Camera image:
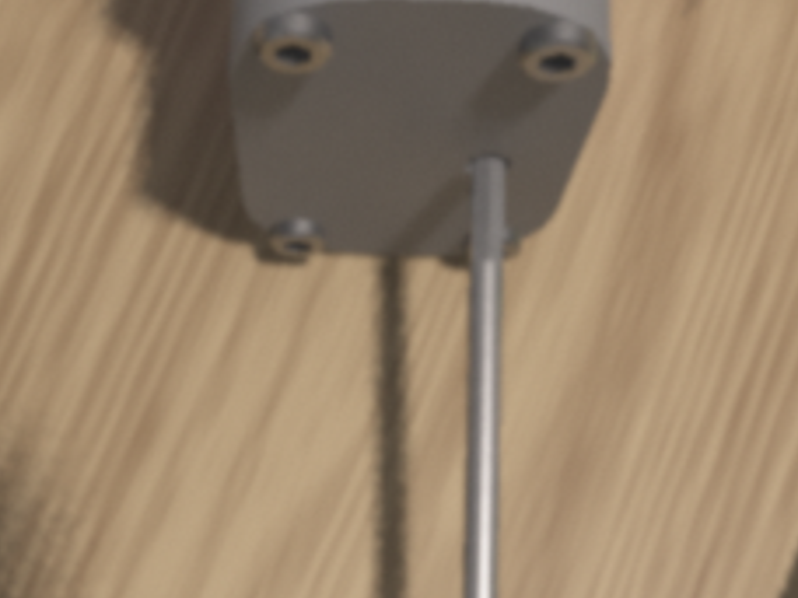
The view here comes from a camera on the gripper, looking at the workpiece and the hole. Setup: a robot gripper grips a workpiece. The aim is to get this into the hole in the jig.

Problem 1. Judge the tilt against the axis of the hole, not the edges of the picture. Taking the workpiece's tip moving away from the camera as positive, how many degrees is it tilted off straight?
-4°

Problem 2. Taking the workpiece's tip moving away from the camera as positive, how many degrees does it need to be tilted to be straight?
4°

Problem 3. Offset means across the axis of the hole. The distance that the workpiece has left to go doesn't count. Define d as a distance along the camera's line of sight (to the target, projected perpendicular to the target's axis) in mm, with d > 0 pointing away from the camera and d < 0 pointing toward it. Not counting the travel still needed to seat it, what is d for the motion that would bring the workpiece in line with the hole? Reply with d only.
2
